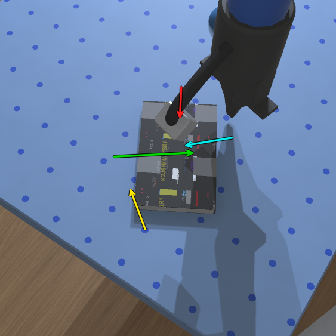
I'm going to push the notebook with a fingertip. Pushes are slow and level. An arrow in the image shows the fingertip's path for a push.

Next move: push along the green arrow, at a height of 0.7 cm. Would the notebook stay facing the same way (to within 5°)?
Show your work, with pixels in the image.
The push goes from (114, 156) to (192, 152).
In the image, it goes mostly right.
The center of mass is at (177, 154).
The push's line passes through the center of mass.
Pushing right, through the center of mass, slides it with almost no turn.
Answer: Yes.
